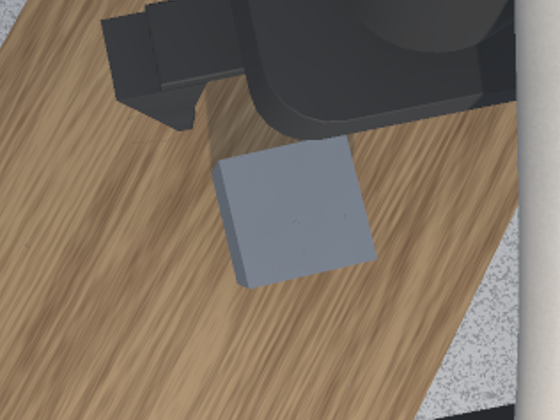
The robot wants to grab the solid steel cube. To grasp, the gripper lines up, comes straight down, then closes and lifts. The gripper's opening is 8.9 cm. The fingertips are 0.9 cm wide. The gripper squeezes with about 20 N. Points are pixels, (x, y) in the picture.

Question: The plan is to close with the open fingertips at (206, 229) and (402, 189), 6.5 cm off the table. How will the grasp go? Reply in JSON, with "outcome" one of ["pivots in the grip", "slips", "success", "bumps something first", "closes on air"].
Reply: {"outcome": "closes on air"}
